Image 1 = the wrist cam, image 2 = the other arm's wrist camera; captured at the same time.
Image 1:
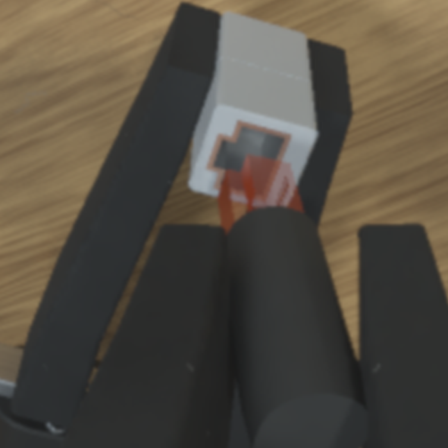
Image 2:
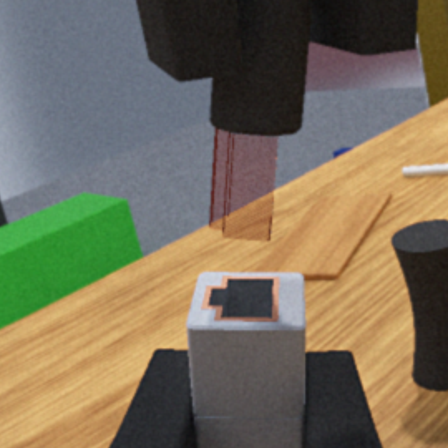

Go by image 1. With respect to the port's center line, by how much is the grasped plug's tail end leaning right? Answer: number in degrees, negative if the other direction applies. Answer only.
6.0

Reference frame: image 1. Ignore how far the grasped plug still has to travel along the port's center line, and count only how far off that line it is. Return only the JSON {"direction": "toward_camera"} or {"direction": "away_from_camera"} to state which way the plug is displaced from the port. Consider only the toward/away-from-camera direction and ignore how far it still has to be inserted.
{"direction": "toward_camera"}

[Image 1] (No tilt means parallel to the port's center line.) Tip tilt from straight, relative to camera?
3.3° away from the camera.

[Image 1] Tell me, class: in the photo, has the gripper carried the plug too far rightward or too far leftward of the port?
It has carried it too far rightward.

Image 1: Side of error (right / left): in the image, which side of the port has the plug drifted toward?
Right
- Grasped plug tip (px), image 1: [256, 189]
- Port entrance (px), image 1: [251, 162]
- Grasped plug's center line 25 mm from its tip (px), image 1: [279, 293]
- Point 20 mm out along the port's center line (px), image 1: [252, 240]
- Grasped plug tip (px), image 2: [248, 227]
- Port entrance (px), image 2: [248, 297]
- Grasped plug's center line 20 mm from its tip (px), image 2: [258, 91]
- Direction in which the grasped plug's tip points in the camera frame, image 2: [-0.08, 0.98, 0.18]
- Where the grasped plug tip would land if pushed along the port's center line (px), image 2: [249, 290]
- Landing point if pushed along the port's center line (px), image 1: [256, 151]

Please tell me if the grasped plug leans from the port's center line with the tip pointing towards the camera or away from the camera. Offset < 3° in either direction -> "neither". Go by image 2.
Towards

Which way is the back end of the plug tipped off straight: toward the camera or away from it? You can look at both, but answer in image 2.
The back end is tipped away from the camera.

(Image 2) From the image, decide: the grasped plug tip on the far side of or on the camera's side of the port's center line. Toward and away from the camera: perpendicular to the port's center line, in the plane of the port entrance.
Far side

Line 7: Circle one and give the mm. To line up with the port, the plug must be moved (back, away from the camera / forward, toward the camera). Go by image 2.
Forward, toward the camera, 2.2 mm

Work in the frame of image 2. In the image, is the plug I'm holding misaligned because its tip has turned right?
No

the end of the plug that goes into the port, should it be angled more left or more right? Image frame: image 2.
right
